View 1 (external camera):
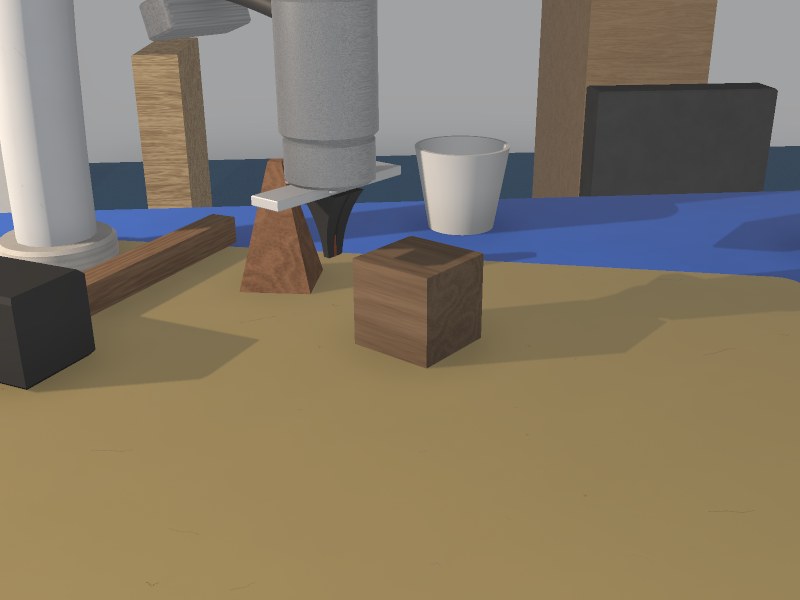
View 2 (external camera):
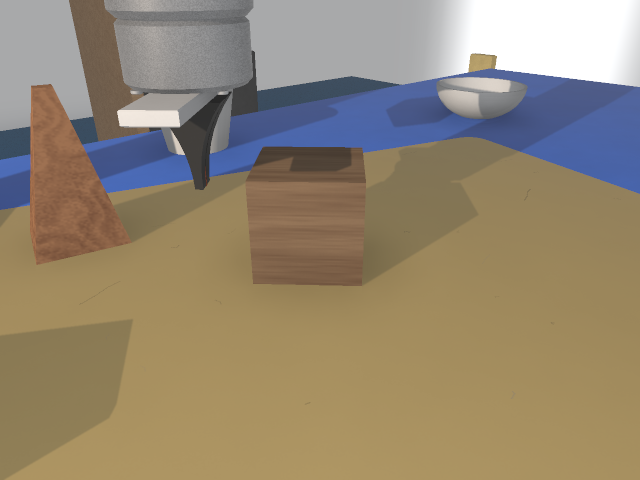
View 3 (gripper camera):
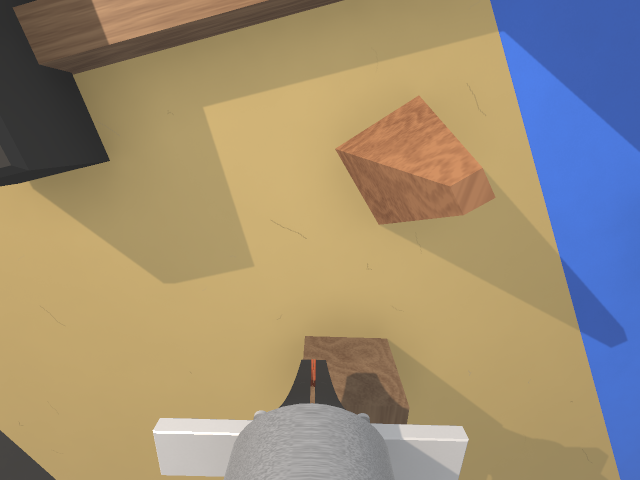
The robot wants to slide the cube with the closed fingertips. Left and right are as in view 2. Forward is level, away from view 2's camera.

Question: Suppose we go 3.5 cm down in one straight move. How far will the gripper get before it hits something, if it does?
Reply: All the way
